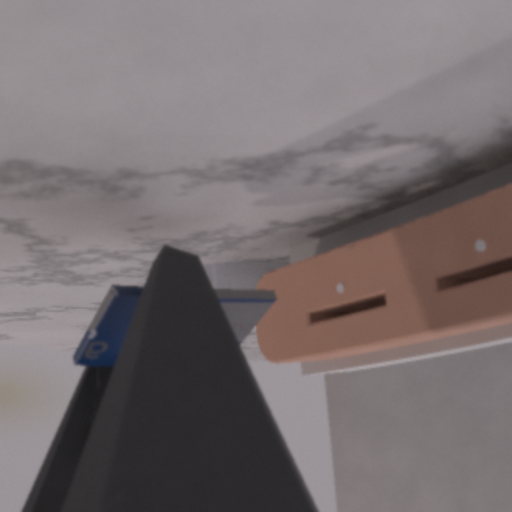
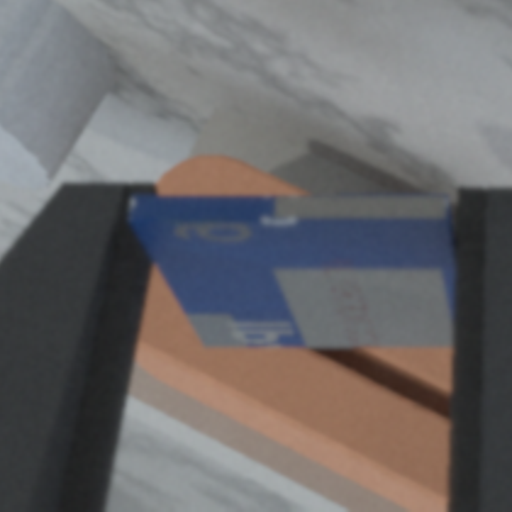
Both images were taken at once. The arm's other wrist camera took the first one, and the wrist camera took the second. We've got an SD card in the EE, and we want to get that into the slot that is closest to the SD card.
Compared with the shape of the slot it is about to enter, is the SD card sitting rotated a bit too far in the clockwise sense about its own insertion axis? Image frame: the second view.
No
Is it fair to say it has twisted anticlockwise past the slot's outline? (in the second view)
Yes
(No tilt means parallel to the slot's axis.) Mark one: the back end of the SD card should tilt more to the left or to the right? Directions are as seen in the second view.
right
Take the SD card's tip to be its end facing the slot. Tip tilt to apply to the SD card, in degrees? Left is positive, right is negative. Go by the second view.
+3°
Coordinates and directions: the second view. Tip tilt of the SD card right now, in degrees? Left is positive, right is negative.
-3°
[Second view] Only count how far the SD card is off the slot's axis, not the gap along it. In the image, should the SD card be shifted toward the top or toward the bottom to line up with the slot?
Toward the top
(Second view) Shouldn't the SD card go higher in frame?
Yes
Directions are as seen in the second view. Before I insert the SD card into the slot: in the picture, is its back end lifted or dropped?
Lifted
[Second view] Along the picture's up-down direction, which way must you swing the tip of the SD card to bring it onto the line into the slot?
Upward
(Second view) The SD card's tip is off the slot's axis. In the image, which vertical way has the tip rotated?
Down
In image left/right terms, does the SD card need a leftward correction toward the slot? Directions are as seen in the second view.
No
